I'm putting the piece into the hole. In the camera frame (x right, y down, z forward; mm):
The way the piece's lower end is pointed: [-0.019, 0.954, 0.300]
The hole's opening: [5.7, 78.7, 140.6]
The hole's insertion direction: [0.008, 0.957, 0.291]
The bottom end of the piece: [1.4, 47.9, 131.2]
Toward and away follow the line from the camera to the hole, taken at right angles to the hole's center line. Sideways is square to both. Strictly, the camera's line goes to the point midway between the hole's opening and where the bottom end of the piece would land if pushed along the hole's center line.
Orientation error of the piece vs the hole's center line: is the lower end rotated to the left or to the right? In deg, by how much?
2° left

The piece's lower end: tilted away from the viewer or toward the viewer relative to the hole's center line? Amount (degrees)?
0°

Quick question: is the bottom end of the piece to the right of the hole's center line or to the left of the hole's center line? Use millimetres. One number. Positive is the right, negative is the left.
-4.0
